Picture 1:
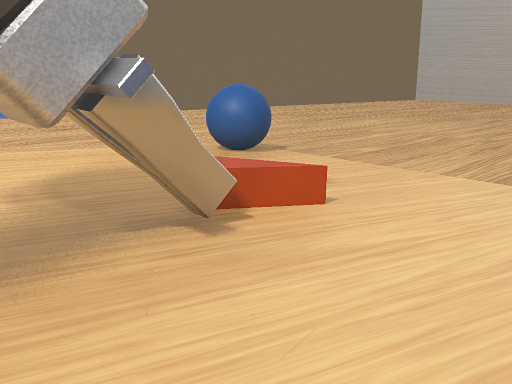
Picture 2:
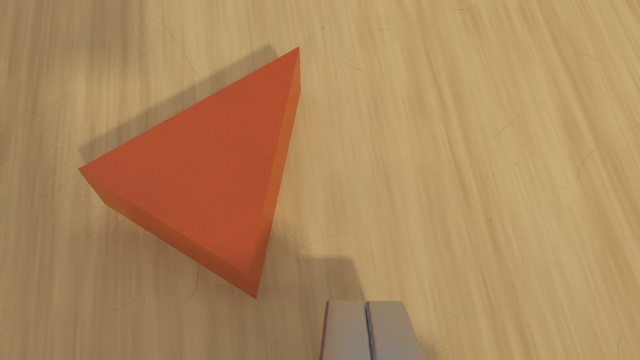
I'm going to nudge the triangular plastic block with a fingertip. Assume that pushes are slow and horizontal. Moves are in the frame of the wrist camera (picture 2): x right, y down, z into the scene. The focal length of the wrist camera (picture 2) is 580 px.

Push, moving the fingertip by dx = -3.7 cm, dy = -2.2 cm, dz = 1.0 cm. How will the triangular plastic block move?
It slides, and turns clockwise by about 40° (seen from above).

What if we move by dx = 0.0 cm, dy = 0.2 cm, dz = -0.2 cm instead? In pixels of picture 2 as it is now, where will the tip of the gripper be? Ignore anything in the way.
(363, 354)

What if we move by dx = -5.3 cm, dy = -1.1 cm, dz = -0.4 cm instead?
(93, 289)
